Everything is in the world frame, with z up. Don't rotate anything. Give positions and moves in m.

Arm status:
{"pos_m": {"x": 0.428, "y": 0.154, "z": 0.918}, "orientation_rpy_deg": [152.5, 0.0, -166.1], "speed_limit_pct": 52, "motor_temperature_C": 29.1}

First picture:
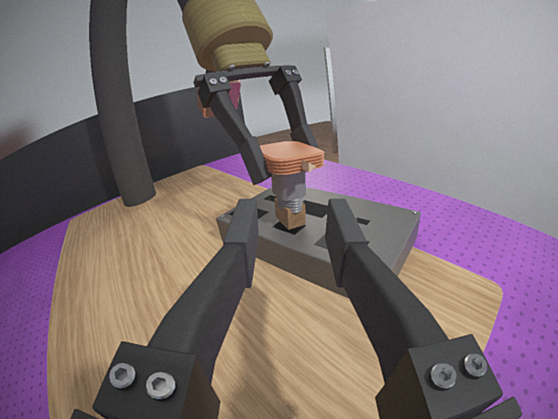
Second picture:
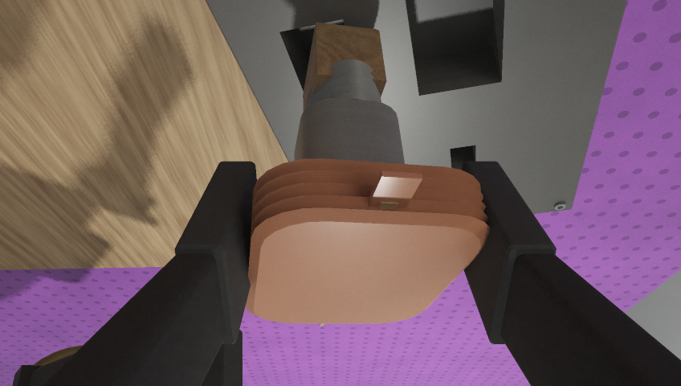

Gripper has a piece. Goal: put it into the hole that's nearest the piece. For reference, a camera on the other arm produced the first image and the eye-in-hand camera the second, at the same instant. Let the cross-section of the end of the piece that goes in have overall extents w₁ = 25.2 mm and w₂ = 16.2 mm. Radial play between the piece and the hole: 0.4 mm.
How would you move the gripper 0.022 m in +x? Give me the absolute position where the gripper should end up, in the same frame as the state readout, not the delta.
{"x": 0.450, "y": 0.154, "z": 0.918}
